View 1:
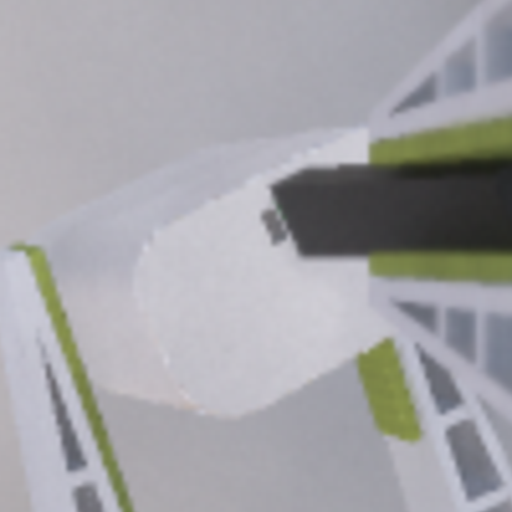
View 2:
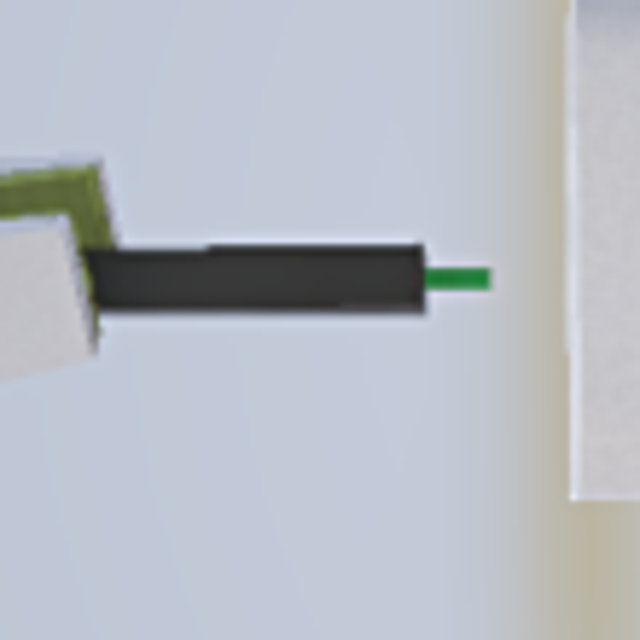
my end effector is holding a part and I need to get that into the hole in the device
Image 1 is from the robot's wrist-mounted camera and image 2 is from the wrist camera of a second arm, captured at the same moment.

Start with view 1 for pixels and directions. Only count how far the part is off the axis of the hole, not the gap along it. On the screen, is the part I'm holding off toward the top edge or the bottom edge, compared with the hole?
top
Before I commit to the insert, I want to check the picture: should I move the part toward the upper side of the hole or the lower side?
Move it toward the lower side in the picture.
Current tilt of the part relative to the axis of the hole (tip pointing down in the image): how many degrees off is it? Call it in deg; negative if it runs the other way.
0
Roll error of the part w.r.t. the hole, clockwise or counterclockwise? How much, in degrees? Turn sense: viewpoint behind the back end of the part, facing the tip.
Hard to tell from this view: somewhere between 15° clockwise and 21° counterclockwise. I'd look again from closer, or from another side.
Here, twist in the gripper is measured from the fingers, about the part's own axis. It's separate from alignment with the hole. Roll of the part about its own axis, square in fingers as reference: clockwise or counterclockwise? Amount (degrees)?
Hard to tell from this view: somewhere between 1° clockwise and 34° counterclockwise. I'd look again from closer, or from another side.
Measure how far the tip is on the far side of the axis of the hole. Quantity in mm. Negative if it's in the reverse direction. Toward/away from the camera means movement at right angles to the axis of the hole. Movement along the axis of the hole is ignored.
-0.8
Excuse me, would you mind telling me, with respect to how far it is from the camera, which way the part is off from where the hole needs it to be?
Too near the camera
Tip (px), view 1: [286, 213]
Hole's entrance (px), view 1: [274, 225]
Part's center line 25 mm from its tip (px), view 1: [380, 210]
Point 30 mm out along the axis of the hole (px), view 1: [385, 223]
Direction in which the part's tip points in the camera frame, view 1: [-0.42, -0.01, 0.91]
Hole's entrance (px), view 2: [569, 275]
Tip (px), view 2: [491, 279]
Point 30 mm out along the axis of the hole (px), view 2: [164, 276]
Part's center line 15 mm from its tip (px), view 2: [291, 281]
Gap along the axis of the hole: 6.0 mm
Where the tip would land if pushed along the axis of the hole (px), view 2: [569, 279]
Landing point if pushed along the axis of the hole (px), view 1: [267, 214]
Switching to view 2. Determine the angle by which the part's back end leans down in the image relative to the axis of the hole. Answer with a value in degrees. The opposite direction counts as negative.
0
